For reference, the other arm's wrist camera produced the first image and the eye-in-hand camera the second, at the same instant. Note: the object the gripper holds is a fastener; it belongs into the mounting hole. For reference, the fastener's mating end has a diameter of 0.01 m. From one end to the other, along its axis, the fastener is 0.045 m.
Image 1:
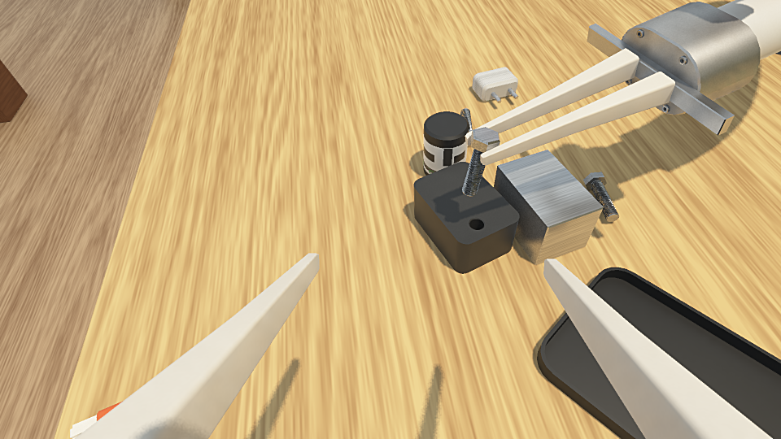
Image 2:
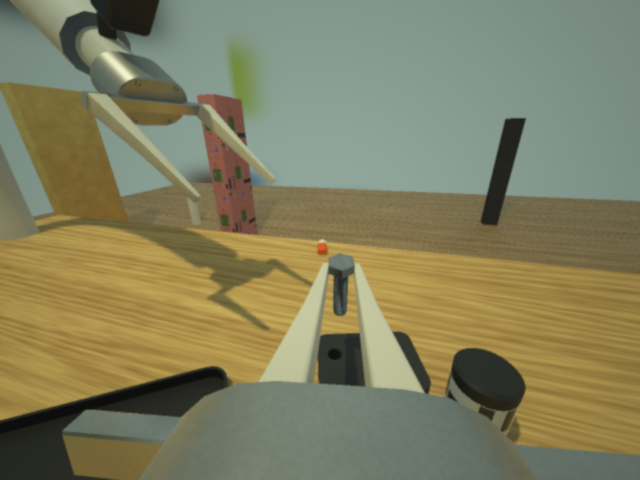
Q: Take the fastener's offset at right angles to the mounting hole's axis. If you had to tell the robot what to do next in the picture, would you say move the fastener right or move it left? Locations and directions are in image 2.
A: I'd say move it left.

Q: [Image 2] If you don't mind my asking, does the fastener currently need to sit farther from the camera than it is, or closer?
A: closer

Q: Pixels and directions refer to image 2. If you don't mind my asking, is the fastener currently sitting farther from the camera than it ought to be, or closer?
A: farther

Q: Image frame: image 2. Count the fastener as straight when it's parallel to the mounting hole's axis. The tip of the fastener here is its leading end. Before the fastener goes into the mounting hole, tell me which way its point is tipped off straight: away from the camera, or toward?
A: Away
